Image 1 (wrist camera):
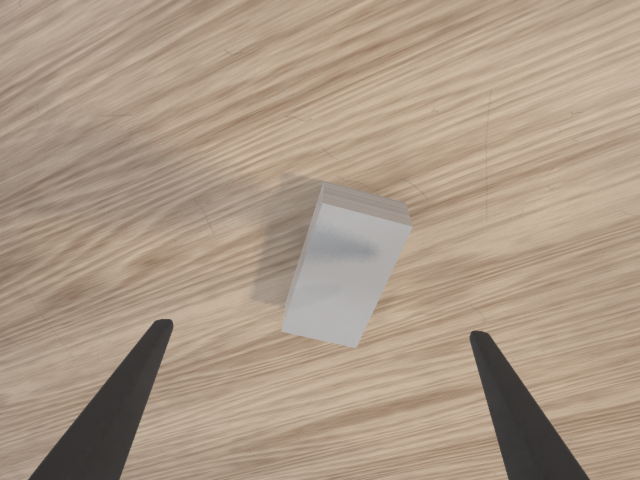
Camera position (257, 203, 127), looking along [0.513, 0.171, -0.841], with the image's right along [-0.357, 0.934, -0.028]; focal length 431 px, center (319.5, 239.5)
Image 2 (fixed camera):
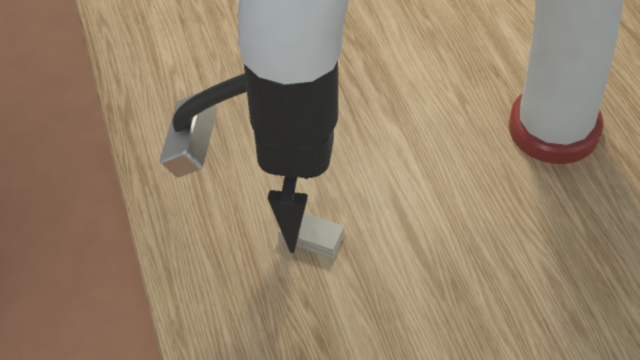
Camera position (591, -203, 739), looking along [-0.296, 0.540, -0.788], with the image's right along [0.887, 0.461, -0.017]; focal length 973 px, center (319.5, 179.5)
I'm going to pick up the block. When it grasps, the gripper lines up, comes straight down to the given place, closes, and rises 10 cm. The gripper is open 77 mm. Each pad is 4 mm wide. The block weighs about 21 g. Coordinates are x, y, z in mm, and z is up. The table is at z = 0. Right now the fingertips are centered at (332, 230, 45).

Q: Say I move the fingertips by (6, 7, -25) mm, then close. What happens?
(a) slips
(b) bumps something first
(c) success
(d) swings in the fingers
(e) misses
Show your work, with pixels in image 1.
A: Open fingertips: (216, 288) and (459, 297)
Their height above the table: 21 mm
Way in: clear.
Between the pads: nothing. They close 5 mm short of it.
Answer: e

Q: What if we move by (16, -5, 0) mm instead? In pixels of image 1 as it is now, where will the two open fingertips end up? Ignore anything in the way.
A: (143, 358) and (421, 369)

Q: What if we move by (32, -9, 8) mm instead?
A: (112, 413) and (387, 424)

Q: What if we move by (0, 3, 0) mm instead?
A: (183, 326) and (479, 338)
